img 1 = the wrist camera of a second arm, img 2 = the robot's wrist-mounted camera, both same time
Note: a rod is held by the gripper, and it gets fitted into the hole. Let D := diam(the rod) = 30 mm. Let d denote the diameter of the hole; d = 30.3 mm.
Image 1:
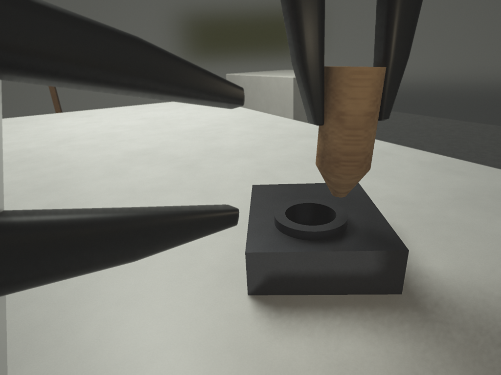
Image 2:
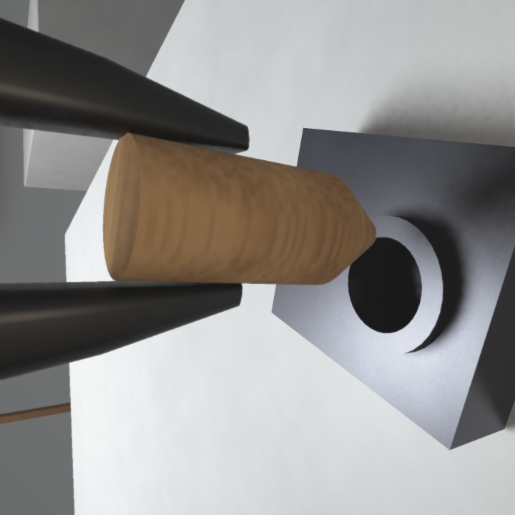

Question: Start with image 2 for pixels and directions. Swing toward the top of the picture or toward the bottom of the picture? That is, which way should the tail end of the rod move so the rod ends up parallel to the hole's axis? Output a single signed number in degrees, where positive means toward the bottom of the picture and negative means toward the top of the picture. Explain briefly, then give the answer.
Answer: Tip at (365, 234)
50 mm back along its center line: (208, 217)
If it were straight, that would be at (208, 229)
The difference has a component of 12.3 px toward the top of the picture
At about 4.36 px/mm, that's 12.3 / 4.36 = 2.8 mm
Its tail end leans asin(2.8 / 50) = 3° that way, so its tip points toward the bottom of the picture
So: +3

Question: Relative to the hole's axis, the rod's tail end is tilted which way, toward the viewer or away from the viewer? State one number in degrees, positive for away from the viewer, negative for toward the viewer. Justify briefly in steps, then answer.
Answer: Tip at (365, 234)
50 mm back along its center line: (208, 217)
If it were straight, that would be at (208, 229)
The difference has a component of 0.5 px toward the viewer
At about 1.87 px/mm, that's 0.5 / 1.87 = 0.3 mm
Its tail end leans asin(0.3 / 50) = 0° that way
So: 0

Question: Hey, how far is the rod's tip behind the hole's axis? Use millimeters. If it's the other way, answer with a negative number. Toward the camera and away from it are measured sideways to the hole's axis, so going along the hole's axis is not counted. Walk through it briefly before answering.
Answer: Image 2: tip at (365, 234), hole at (381, 284)
Image 1: tip at (339, 194), hole at (310, 213)
Let g be the gap along the axis, d the offset away from image 2's camera, and s the offset downward in image 2
s ≈ -15.3 mm
In image 2 it looks 3.2 mm out along the axis: 0.68 g + 0.73 d + 0.06 s = 3.2
In image 1 it looks 11.6 mm out along the axis: 0.89 g + 0.4 d - 0.2 s = 11.6
Solving: g = 12.1 mm, d = -5.7 mm
So: -5.7
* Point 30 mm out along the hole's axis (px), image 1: (311, 166)
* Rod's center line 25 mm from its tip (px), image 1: (343, 153)
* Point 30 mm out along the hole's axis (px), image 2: (305, 289)
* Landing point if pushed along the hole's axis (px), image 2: (394, 235)
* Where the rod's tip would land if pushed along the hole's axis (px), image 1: (337, 213)

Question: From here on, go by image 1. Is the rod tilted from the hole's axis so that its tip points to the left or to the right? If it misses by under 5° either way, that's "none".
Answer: none
